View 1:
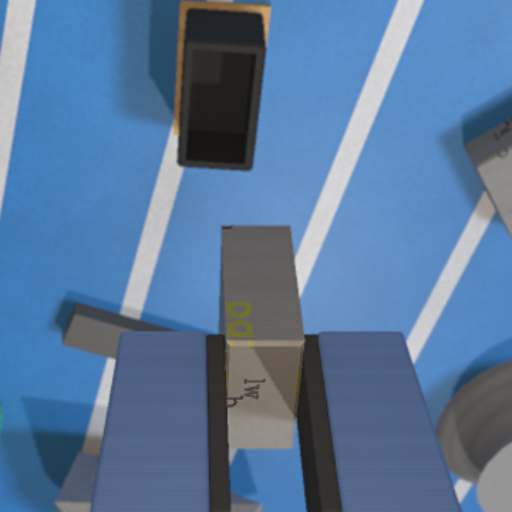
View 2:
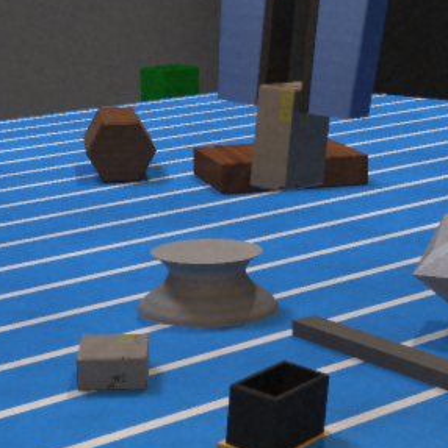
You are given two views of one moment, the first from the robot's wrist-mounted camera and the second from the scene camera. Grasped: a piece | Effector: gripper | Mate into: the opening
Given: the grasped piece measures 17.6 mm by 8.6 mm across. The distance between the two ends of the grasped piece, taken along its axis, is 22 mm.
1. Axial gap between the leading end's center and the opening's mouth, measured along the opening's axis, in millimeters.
43.4 mm
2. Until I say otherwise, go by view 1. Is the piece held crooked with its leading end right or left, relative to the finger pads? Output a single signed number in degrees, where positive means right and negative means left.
0
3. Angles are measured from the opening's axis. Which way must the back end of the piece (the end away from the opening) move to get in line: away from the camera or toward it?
Toward it
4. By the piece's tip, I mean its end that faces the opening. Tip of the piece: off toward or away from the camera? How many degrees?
Toward, 4°
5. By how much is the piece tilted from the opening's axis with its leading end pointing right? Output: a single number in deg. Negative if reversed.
-1
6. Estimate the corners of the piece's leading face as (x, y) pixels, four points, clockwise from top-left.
(224, 226), (286, 226), (277, 327), (221, 327)
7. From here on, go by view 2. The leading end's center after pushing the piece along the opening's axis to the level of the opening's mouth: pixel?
(271, 370)
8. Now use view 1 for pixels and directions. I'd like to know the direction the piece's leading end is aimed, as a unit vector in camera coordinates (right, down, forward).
[0.00, -0.70, 0.71]
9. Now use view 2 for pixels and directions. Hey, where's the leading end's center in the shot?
(287, 185)
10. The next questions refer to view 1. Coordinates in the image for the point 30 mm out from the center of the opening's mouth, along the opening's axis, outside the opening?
(219, 203)
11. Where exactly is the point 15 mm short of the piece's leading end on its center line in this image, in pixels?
(258, 357)
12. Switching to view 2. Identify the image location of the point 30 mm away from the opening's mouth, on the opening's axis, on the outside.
(291, 251)
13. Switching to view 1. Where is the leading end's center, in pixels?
(252, 279)
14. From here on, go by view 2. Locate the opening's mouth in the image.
(280, 379)
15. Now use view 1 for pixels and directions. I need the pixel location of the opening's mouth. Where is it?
(219, 109)
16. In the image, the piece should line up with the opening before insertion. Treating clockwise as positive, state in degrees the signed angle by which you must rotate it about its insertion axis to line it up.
+3°
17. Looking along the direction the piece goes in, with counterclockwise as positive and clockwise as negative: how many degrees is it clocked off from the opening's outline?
3°
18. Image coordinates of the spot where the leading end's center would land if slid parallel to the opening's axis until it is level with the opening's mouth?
(245, 129)
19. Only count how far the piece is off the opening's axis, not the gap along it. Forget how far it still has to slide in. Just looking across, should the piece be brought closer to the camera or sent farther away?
closer
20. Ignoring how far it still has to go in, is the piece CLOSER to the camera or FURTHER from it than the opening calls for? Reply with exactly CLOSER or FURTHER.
FURTHER
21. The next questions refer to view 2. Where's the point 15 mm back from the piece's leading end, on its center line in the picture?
(293, 117)
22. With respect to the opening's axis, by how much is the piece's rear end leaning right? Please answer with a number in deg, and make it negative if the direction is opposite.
+1
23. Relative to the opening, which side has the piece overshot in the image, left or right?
Left
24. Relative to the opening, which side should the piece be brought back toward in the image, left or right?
Right
